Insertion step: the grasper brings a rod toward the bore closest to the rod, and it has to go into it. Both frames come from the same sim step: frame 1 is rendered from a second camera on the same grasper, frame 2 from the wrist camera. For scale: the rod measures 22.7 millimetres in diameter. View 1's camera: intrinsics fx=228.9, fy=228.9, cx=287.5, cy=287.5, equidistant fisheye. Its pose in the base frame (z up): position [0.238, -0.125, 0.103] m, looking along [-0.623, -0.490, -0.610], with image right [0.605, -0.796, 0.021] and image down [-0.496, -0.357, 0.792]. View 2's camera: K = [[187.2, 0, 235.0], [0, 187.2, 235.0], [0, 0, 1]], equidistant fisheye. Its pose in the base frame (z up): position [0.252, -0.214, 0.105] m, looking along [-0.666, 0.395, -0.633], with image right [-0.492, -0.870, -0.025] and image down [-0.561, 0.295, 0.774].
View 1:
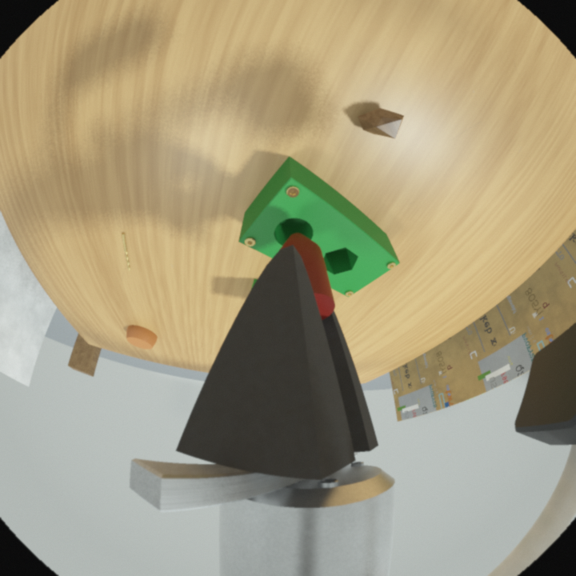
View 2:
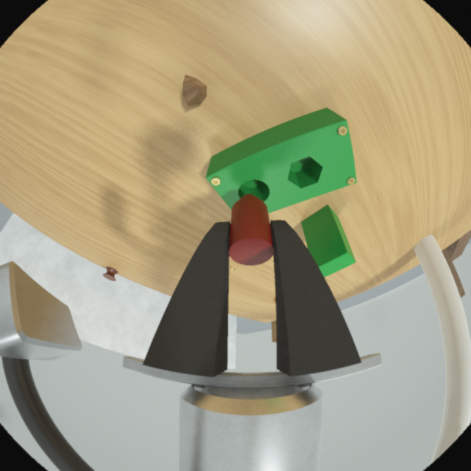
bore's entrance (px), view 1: (293, 233)
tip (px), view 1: (296, 239)
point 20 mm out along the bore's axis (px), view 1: (295, 257)
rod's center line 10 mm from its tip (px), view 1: (298, 251)
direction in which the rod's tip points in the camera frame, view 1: [-0.08, -0.77, 0.63]
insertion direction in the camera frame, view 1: [-0.02, -0.79, 0.61]
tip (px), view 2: (249, 199)
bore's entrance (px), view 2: (253, 192)
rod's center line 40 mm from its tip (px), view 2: (251, 244)
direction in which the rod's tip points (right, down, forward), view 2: [0.03, -0.73, 0.68]
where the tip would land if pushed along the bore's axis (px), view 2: (248, 189)
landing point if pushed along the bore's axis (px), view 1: (295, 227)

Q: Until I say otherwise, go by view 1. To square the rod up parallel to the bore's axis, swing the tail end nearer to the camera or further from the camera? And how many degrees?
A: further, 1°

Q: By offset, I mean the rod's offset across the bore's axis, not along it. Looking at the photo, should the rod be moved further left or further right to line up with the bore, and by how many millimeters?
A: Further left, 1.5 mm

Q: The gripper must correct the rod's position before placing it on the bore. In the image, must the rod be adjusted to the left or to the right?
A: To the left

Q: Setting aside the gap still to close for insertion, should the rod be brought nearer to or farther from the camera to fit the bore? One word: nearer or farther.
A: farther

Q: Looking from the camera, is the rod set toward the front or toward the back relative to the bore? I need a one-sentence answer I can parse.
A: It is set toward the front.

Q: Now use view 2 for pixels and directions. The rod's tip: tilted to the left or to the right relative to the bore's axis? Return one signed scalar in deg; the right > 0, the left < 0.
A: 0

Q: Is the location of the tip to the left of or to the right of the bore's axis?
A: left

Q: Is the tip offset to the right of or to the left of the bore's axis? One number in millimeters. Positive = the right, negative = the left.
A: -3.7
